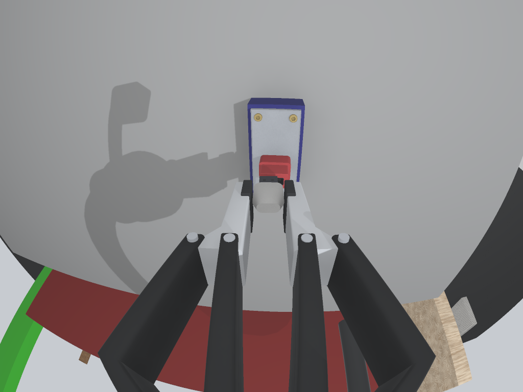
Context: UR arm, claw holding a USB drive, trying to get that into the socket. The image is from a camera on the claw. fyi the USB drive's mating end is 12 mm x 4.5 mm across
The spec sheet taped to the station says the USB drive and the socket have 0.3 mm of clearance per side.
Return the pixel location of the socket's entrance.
(274, 181)
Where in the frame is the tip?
(268, 178)
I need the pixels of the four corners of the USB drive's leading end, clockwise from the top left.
(259, 175), (277, 175), (277, 181), (259, 181)
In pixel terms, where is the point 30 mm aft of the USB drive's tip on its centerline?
(268, 204)
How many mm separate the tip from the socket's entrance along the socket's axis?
2.1 mm
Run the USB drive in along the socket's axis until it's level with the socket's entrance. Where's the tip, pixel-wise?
(268, 177)
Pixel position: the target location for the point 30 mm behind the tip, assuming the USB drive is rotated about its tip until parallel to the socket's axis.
(265, 206)
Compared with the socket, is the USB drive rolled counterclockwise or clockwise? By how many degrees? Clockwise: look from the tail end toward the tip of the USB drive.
0°
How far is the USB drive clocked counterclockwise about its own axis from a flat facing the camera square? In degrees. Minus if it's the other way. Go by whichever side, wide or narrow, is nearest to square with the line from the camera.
0
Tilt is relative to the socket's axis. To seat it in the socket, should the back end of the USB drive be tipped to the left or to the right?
left
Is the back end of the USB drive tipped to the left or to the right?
right
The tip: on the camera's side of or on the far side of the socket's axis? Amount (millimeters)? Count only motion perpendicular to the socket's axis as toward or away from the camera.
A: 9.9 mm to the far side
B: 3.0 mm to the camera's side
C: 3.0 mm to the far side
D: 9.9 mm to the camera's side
B
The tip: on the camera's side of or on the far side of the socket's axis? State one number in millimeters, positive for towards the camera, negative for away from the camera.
+3.0
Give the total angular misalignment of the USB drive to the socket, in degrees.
4°
